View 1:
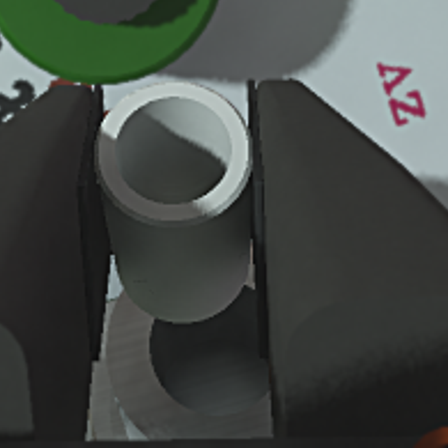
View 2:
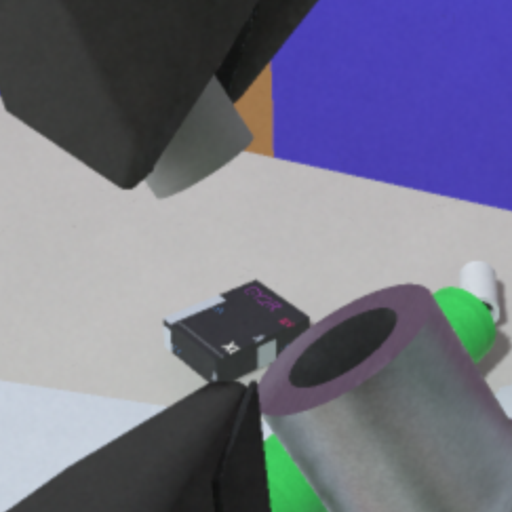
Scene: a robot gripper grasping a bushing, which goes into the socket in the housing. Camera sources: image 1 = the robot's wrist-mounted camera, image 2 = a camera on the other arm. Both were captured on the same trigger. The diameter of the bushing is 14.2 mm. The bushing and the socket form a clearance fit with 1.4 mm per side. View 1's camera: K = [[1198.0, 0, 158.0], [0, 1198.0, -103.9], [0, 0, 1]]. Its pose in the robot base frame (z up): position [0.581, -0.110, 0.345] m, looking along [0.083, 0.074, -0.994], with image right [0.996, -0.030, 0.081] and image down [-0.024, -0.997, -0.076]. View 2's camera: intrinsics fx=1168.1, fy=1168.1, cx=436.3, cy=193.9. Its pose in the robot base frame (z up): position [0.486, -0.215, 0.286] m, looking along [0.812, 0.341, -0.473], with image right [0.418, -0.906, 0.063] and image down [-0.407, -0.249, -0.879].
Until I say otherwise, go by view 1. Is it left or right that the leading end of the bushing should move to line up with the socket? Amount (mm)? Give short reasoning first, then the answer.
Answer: Leading end at x=182, y=255, socket at x=216, y=344
Gap along the axis ≈ 30.9 mm
Pushed straight in, it lands at x=193, y=346
Its miss has a component of 23.0 px left
Scale that way ≈ 7.99 px/mm
Offset = 23.0 / 7.99 = 2.9 mm
So: right, 2.9 mm
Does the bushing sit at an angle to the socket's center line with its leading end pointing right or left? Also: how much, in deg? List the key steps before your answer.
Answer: Leading end at x=182, y=255
20 mm back along its center line: x=175, y=172
If it were straight, that would be at x=173, y=174
The difference has a component of 2.4 px right
At about 10.93 px/mm, that's 2.4 / 10.93 = 0.2 mm
Its rear end leans asin(0.2 / 20) = 1° that way, so its leading end points left
So: left, 1 degree
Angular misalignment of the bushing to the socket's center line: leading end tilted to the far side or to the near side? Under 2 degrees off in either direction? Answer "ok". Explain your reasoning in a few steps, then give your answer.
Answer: Leading end at x=182, y=255
20 mm back along its center line: x=175, y=172
If it were straight, that would be at x=173, y=174
The difference has a component of 2.0 px to the far side
At about 10.21 px/mm, that's 2.0 / 10.21 = 0.2 mm
Its rear end leans asin(0.2 / 20) = 1° that way, so its leading end points to the near side
So: ok
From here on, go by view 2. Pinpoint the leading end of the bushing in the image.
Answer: x=205, y=166
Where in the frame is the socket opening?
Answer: x=342, y=346
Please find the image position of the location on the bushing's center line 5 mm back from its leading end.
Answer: x=183, y=133
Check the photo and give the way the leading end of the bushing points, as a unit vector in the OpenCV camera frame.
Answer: [0.49, 0.82, 0.28]
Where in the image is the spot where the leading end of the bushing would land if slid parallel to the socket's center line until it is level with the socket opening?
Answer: x=333, y=359
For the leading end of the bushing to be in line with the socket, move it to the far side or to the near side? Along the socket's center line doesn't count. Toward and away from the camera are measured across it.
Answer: far side
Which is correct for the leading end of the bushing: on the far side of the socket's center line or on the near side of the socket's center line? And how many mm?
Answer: near side, 2.1 mm
